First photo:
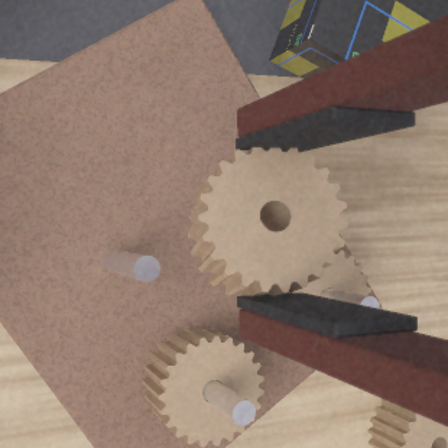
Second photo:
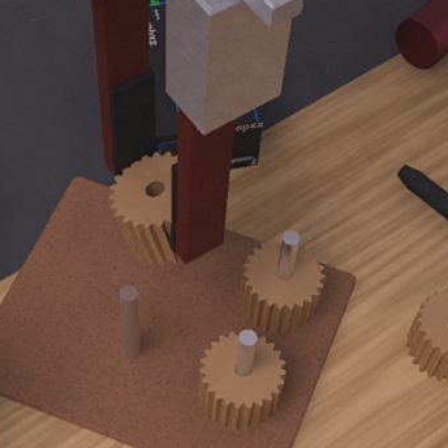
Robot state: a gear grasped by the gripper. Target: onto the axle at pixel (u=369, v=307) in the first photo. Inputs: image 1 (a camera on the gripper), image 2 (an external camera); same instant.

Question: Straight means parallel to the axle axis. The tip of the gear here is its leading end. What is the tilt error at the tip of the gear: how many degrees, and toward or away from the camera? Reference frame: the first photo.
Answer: 12° away from the camera
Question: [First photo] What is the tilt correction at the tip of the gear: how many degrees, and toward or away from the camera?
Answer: 12° toward the camera
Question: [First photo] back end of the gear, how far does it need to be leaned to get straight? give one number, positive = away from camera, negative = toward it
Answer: +12°
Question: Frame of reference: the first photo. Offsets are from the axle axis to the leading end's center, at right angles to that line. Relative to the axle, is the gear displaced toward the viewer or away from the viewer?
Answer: Toward the viewer
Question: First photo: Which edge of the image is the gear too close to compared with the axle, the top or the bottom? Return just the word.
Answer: top
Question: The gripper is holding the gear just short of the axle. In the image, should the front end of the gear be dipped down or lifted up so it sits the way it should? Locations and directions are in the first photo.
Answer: up
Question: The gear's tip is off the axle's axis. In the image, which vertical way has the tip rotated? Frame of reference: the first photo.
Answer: Down
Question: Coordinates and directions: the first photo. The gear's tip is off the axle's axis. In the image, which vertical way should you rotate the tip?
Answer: Up
